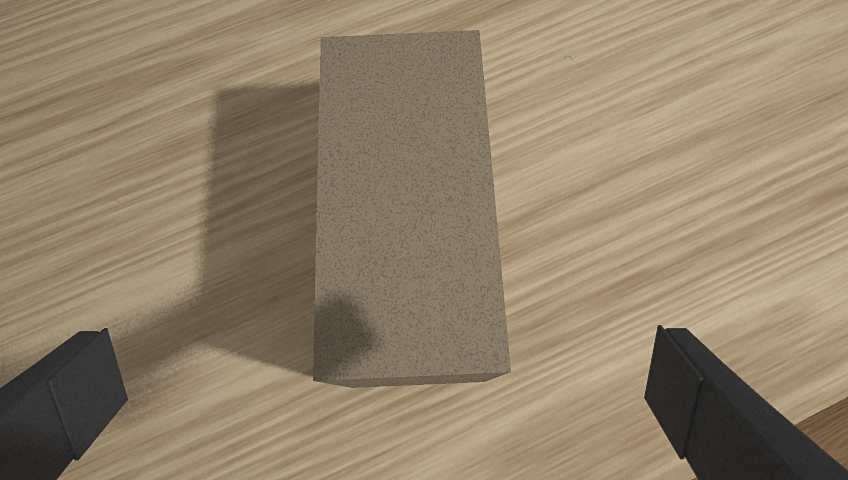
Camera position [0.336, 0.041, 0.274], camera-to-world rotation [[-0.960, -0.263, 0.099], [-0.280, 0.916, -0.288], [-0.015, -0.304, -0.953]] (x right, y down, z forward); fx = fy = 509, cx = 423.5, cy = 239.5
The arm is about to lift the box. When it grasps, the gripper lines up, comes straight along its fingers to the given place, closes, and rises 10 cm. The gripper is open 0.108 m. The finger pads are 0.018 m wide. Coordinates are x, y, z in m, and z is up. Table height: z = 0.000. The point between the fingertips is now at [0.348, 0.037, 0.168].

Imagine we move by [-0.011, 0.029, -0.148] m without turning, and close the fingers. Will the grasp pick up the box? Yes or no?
No

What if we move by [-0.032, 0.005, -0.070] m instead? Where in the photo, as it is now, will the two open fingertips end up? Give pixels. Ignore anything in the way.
[326, 423] and [658, 422]

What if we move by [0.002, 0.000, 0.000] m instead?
[111, 362] and [642, 360]
